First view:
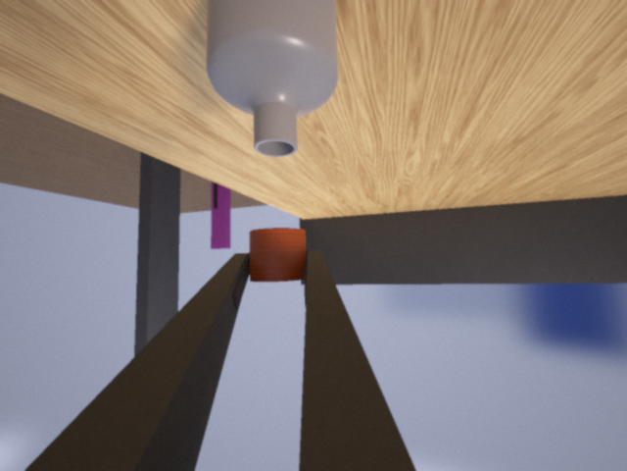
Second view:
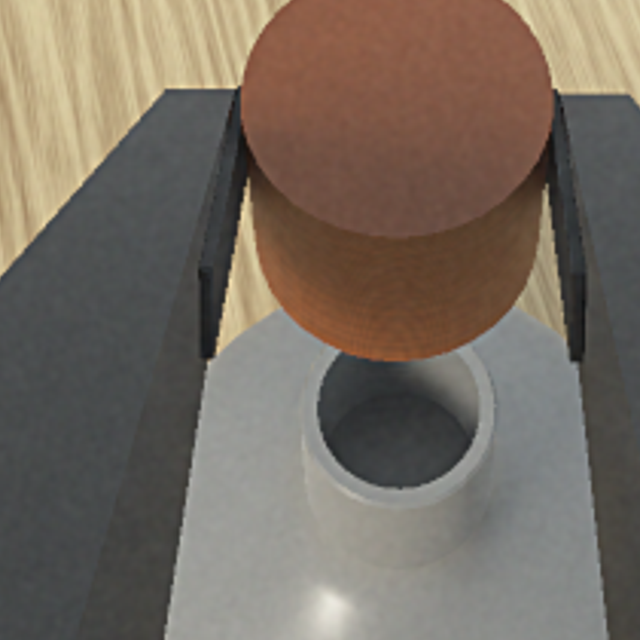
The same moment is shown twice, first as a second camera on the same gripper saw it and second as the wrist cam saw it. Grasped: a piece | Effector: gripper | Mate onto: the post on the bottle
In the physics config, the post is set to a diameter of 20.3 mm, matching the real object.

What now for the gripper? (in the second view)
It's lined up and straight, so guide it straight on.
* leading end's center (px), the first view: x=277, y=231
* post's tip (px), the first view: x=275, y=148
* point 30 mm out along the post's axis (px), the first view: x=277, y=212
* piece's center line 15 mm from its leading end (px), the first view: x=278, y=264
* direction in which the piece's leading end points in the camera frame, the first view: [-0.03, -0.99, 0.10]
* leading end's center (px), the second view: x=397, y=225
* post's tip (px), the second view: x=398, y=406
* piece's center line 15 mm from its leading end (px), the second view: x=397, y=136
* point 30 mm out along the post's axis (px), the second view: x=398, y=267
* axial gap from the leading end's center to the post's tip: 38 mm
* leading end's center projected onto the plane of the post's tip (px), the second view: x=397, y=408
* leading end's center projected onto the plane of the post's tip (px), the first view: x=276, y=148
